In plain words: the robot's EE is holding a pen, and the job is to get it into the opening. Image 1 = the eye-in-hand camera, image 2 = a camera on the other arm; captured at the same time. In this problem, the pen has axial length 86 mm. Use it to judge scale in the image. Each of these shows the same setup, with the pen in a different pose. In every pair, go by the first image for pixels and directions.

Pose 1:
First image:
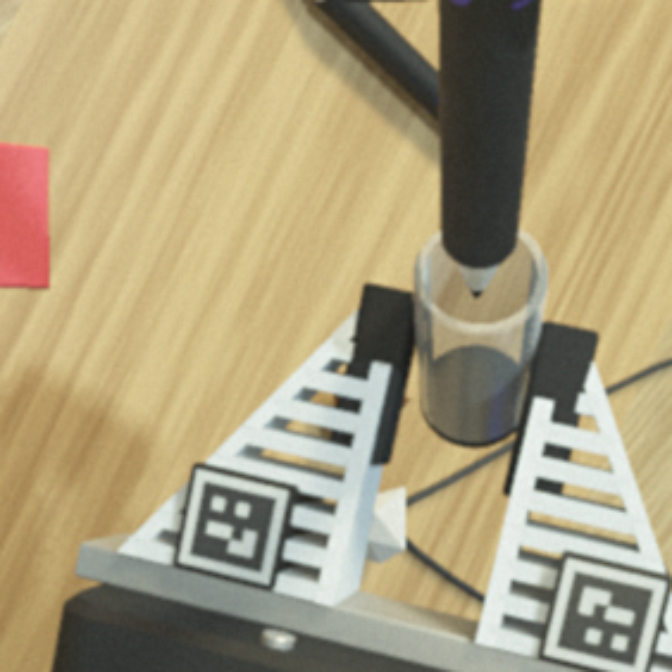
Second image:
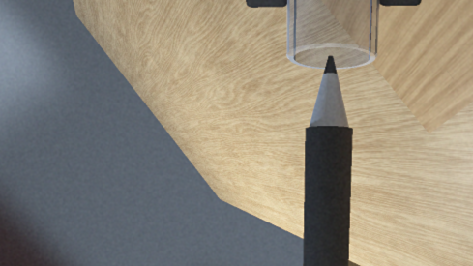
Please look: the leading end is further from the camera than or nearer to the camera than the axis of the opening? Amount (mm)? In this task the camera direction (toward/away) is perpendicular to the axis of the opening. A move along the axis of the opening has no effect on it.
Nearer, 4.0 mm

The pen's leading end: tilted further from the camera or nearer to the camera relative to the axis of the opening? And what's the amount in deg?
0°
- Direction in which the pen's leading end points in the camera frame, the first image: [0.03, 0.33, 0.94]
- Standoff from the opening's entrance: 0.6 mm

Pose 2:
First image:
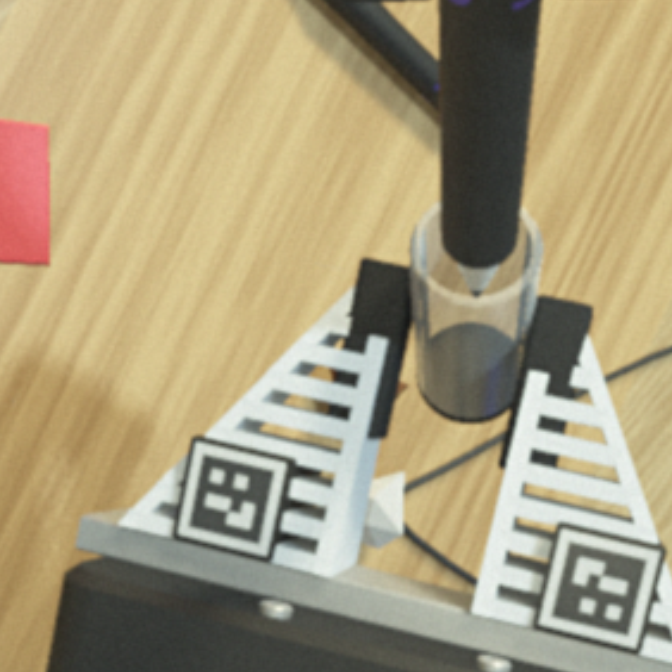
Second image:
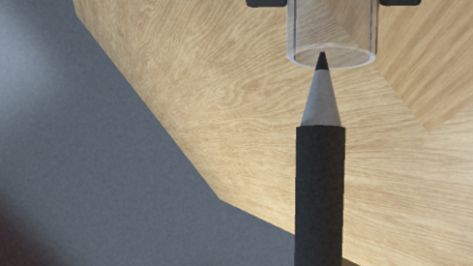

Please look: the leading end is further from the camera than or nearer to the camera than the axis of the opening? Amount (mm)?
Nearer, 8.7 mm

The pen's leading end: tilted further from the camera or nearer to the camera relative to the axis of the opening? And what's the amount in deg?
0°
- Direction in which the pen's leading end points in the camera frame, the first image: [0.03, 0.33, 0.94]
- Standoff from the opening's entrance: 1.0 mm

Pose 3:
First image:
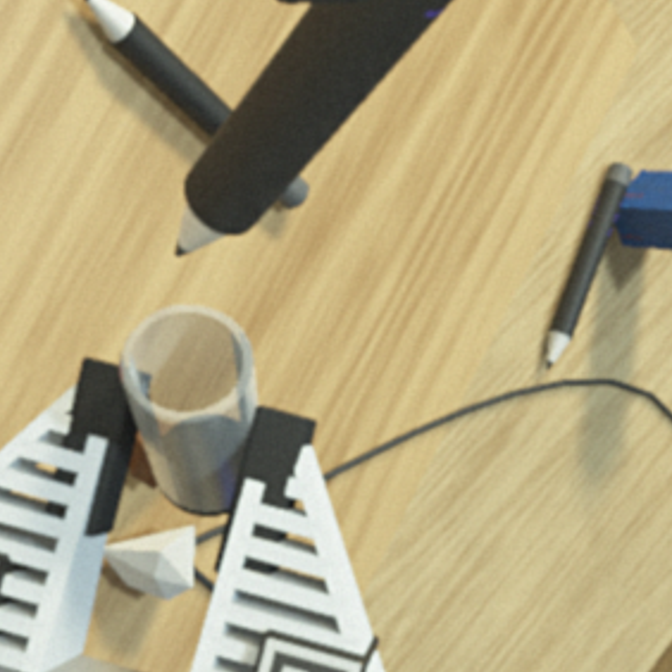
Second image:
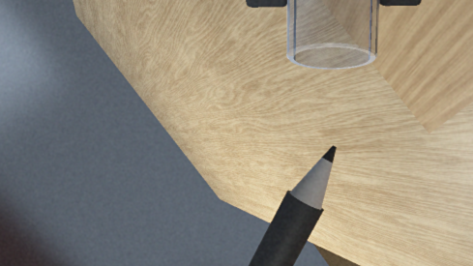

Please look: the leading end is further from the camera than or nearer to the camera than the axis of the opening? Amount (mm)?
Further, 6.3 mm

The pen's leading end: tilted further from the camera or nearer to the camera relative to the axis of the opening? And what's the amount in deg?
Further, 8°
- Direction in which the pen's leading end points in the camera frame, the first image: [-0.55, 0.27, 0.79]
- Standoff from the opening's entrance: 18.1 mm
